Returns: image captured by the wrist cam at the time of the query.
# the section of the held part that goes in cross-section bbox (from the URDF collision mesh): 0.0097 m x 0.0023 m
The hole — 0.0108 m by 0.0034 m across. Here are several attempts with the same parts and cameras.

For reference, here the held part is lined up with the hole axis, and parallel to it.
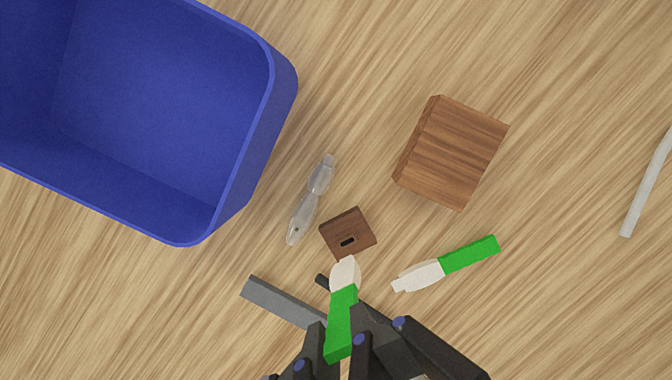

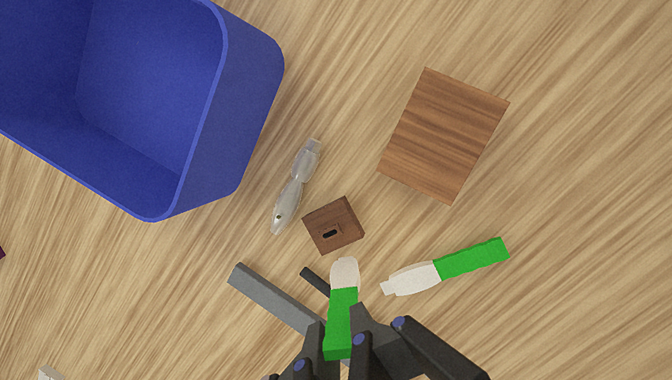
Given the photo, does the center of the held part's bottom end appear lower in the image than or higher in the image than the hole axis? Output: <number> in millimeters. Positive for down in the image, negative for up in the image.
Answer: 11.9
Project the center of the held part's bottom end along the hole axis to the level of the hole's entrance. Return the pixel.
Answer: (349, 253)

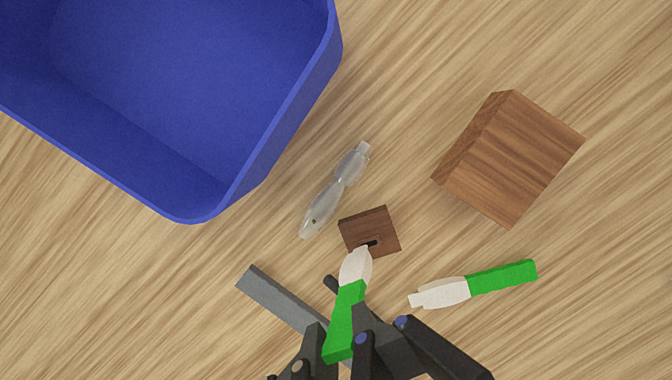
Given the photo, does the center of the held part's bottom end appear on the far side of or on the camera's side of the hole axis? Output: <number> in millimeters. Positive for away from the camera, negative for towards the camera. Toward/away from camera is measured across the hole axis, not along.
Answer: 2.0
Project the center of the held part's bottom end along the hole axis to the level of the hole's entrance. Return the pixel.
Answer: (360, 247)
